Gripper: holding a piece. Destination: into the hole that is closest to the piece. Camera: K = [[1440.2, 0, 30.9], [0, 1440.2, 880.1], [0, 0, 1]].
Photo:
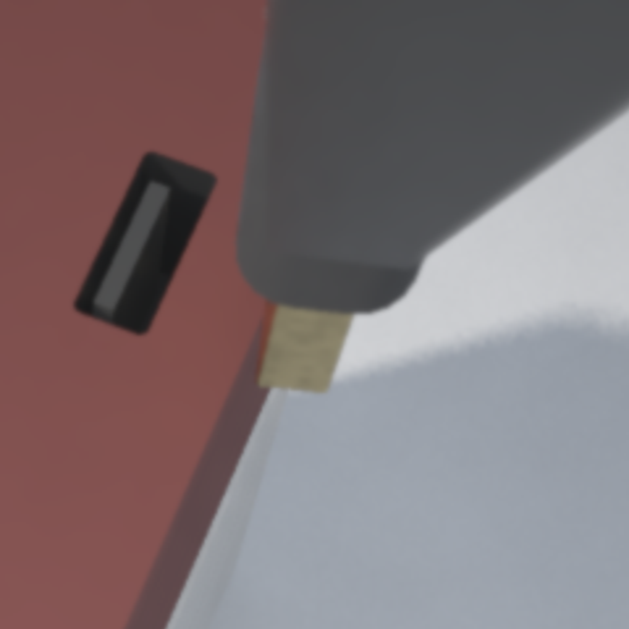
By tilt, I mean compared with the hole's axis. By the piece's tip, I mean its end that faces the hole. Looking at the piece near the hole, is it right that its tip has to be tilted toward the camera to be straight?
Yes

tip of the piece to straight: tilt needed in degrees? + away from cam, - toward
-3.3°

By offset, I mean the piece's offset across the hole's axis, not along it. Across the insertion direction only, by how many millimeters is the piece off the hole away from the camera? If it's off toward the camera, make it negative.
-4.2 mm

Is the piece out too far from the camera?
No

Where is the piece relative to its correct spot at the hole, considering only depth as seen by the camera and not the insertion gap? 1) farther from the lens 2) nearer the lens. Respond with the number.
2

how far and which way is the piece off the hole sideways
10.3 mm right

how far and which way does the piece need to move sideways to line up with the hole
10.3 mm left

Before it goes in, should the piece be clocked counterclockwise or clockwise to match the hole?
clockwise

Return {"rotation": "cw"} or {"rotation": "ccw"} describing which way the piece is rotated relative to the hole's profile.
{"rotation": "ccw"}
